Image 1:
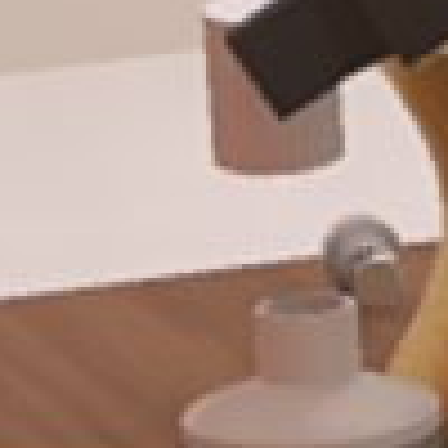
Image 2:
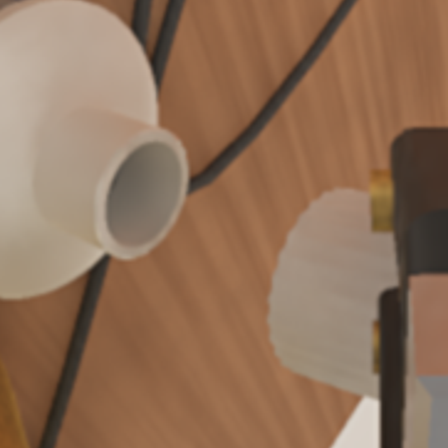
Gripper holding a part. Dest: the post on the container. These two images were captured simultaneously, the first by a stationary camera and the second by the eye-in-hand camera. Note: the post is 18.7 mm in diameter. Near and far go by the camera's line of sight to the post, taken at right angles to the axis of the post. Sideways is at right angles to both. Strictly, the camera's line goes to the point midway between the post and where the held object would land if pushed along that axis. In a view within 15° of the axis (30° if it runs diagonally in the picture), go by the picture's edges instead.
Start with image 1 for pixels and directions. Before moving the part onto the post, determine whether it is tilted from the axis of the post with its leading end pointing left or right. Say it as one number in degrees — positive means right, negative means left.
1
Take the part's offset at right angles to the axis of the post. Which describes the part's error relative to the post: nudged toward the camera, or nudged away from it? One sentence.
It's nudged away from the camera.
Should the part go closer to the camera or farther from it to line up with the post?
Closer
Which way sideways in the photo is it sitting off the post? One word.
left
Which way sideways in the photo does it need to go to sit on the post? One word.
right
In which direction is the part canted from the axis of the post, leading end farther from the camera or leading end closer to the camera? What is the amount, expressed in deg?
farther, 6 degrees
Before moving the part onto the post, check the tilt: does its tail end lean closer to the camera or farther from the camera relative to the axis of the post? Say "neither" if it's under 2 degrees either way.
closer
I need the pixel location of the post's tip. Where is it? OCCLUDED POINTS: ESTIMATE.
[305, 304]
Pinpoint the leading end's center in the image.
[278, 156]
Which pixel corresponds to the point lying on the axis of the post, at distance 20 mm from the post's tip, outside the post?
[299, 197]
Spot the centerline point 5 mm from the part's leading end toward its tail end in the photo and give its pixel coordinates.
[277, 130]
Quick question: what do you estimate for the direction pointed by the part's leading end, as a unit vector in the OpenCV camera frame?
[0.03, 0.97, 0.23]
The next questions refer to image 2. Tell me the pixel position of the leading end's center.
[325, 281]
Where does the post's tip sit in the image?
[145, 195]
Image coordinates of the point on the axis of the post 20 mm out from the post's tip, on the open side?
[262, 243]
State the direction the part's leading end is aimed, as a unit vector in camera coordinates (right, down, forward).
[-0.81, -0.10, 0.57]
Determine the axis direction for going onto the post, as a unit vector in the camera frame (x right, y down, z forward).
[-0.82, -0.20, 0.54]
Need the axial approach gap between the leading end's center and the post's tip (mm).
27 mm
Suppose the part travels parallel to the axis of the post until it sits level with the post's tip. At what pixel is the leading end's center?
[165, 216]
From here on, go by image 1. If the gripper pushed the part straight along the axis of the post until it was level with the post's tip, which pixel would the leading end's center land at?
[286, 299]
